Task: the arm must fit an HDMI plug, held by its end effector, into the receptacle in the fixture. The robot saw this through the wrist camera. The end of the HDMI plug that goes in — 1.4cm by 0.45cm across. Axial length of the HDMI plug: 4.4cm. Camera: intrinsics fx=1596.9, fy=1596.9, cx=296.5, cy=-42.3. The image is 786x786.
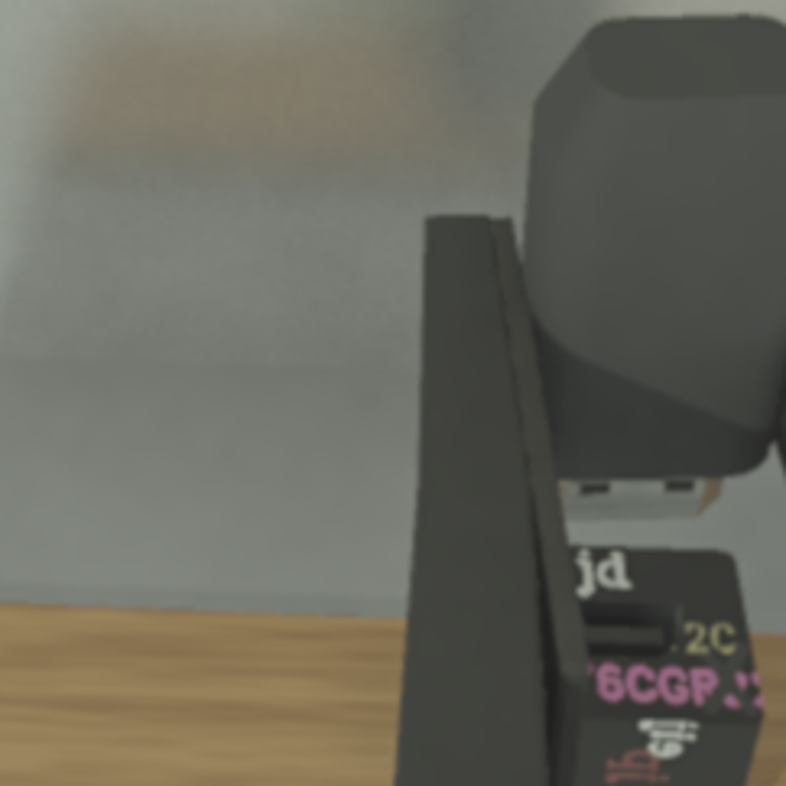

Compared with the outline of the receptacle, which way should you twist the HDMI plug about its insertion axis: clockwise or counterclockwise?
Twist it clockwise.
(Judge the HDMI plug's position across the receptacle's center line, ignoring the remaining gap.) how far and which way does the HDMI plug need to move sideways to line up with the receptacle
1 mm left
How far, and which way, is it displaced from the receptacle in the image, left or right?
1 mm right
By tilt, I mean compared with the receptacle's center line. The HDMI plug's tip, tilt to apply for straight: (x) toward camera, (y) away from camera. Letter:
x
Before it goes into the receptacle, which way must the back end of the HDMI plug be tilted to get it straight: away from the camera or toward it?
The back end must be tilted 2° away from the camera.
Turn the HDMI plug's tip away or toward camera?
toward
